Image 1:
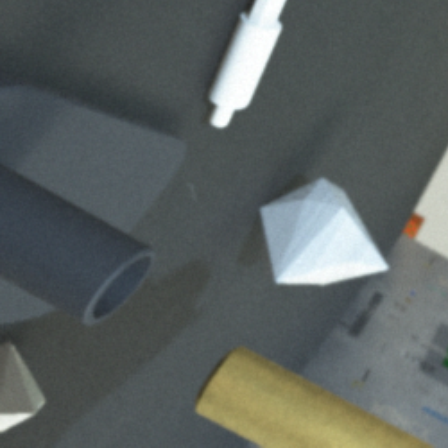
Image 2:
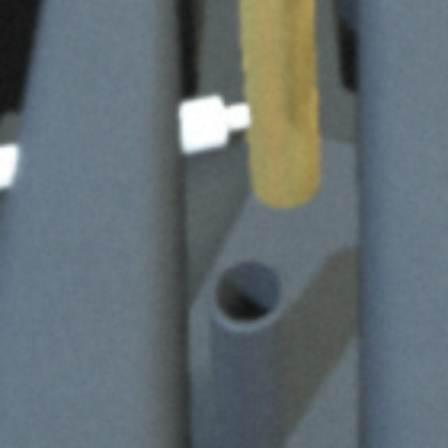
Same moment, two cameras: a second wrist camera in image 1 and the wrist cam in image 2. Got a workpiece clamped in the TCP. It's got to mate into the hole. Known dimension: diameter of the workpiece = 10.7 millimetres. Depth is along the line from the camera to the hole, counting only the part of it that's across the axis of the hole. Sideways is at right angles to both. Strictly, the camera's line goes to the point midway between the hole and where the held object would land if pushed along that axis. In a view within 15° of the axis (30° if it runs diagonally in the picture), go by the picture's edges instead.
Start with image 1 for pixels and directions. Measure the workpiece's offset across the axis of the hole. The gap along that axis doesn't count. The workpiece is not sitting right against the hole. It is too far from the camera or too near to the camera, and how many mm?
Too far from the camera, by 4.9 mm.

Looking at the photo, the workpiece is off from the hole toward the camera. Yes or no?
No

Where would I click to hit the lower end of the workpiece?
(214, 375)

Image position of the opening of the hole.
(123, 286)

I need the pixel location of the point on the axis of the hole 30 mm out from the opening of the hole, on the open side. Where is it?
(273, 370)

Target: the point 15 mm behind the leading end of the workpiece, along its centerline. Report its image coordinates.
(290, 414)

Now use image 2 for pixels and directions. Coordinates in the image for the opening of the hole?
(248, 290)

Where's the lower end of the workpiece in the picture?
(285, 185)

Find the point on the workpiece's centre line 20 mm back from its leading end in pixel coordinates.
(280, 85)

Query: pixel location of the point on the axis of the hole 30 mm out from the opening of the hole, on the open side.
(242, 149)

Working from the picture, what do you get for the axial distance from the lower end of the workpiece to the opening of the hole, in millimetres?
21.2

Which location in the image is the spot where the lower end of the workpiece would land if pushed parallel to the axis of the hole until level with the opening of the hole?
(287, 282)

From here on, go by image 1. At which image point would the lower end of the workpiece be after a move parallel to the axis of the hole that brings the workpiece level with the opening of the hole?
(109, 316)

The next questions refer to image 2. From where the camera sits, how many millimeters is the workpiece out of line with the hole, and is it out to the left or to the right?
6.5 mm, to the right

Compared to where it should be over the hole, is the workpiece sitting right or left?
right
